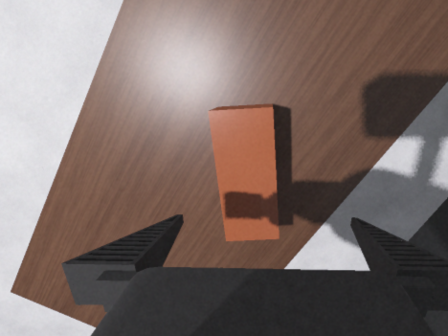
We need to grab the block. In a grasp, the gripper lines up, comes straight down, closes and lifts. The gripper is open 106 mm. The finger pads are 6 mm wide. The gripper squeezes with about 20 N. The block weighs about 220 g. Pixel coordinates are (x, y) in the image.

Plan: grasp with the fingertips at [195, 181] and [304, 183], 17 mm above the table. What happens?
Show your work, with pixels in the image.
Way in: clear.
The fingers overlap it by 24 mm from their tips.
Width at the pads: 51 mm
Once gripped, the pads press on it head-on.
Weight: about 220 g
Center of mass: [249, 173], 11 mm horizontally from the middle of where it's gripped
The pads can hold that.
Answer: It's held firmly, and lifts cleanly.
